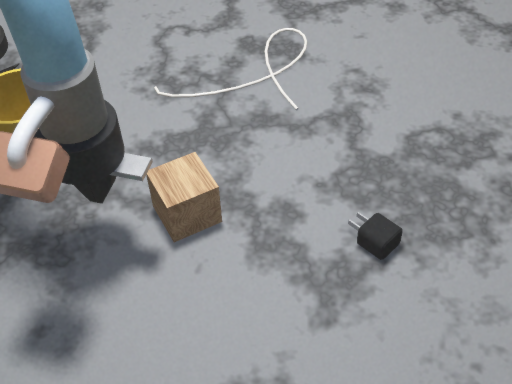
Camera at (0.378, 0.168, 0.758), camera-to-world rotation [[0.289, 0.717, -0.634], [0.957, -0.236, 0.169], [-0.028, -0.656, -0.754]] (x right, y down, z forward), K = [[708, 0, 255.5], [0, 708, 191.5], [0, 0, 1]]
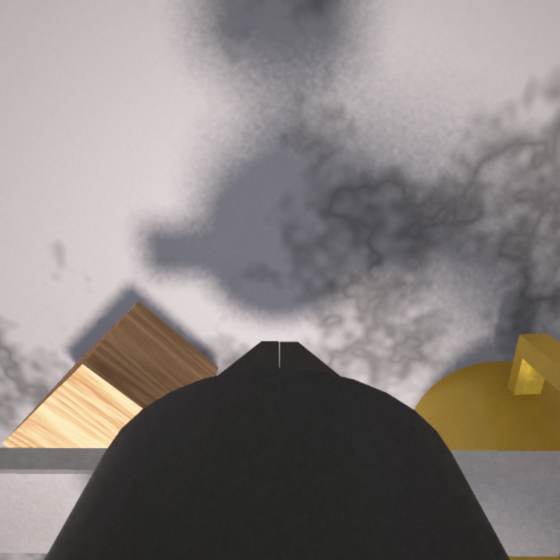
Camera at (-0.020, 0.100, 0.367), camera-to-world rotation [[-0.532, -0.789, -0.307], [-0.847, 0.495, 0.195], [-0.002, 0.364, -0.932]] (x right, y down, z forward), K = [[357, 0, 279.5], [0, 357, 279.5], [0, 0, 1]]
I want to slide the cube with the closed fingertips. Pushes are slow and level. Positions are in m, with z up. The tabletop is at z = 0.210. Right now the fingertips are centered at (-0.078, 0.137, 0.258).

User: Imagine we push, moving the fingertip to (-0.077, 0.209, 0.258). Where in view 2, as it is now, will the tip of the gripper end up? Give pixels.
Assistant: (121, 429)

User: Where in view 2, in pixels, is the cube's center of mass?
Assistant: (126, 399)

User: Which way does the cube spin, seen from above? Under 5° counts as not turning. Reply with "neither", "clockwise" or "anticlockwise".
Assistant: neither
